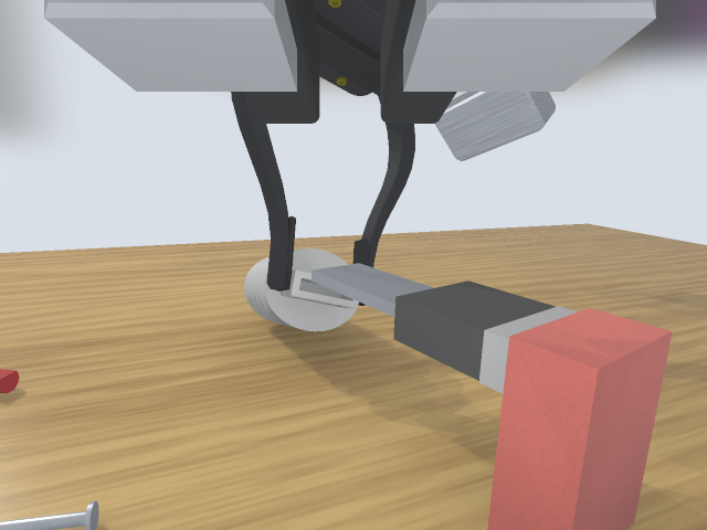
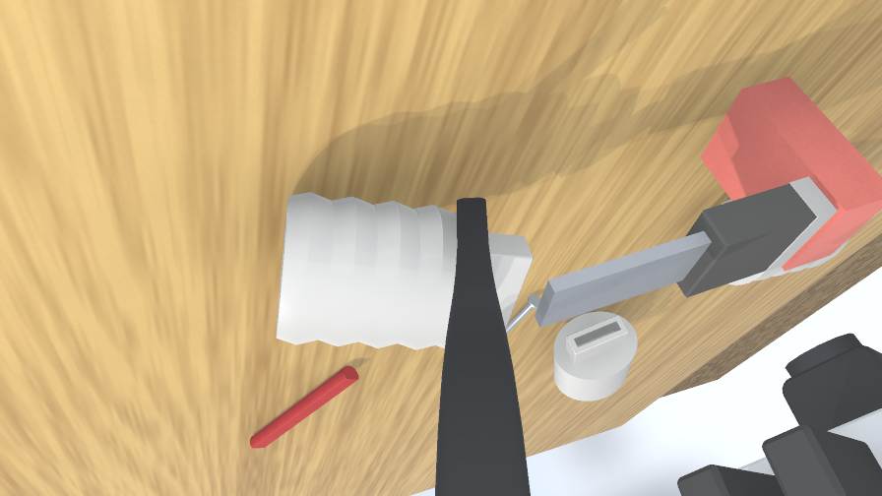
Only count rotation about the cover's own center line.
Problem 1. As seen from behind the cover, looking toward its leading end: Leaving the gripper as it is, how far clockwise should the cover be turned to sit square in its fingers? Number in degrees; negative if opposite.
1.7
